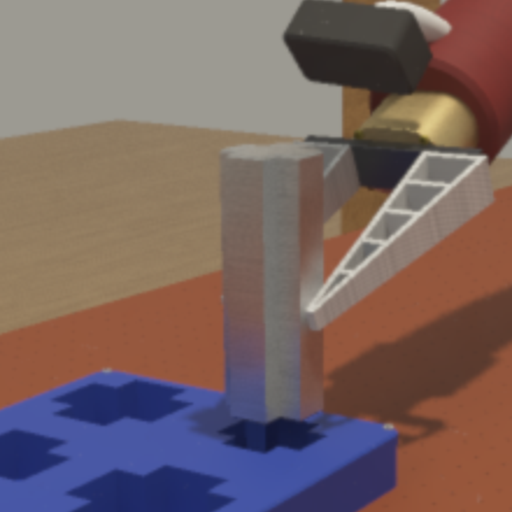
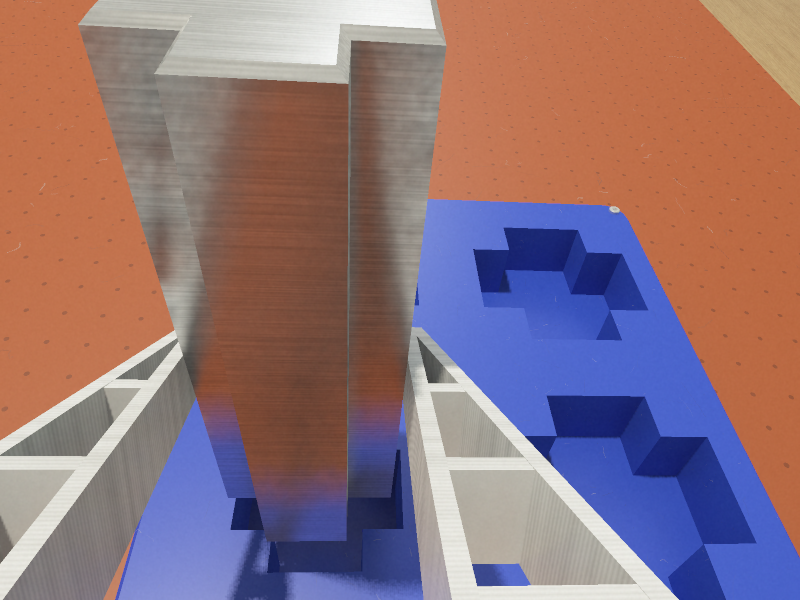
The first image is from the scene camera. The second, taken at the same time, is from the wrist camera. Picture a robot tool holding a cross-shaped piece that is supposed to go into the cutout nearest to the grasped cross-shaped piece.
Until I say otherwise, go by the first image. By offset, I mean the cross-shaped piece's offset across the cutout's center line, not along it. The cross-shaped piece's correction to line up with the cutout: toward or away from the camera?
Away
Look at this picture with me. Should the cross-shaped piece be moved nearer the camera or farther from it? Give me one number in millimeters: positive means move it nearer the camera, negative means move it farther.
-0.9 mm
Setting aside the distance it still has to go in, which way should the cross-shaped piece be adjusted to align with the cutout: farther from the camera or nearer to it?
Farther
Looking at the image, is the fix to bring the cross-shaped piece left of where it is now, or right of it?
The fix is to bring it left.
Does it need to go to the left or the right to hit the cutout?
left
